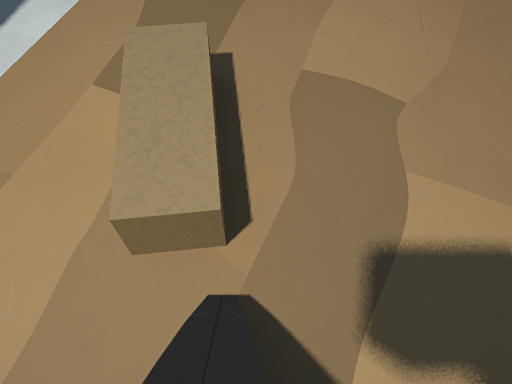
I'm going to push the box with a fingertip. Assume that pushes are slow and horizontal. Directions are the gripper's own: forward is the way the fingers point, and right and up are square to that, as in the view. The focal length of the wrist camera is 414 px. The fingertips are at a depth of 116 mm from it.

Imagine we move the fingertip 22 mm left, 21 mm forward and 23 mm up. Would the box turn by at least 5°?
Yes.

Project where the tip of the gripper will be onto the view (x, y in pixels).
[161, 214]

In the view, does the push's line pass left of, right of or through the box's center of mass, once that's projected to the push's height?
Left of it
